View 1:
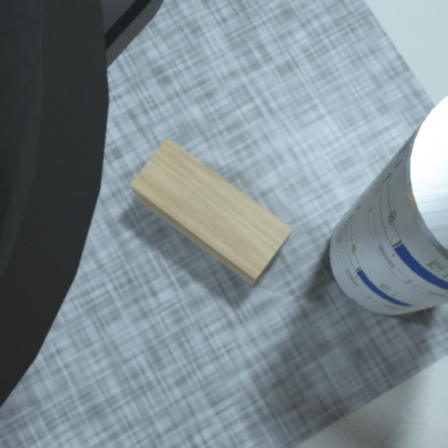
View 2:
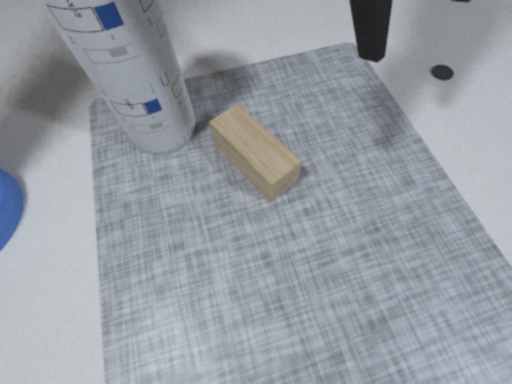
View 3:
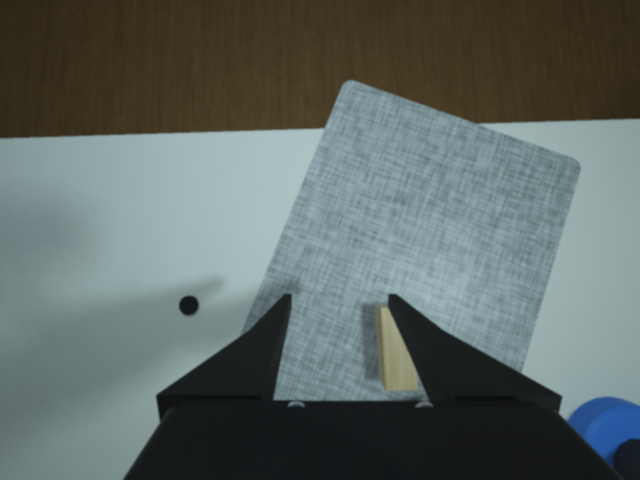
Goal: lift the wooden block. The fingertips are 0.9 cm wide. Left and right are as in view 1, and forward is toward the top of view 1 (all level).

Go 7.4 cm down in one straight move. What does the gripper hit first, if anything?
Nothing
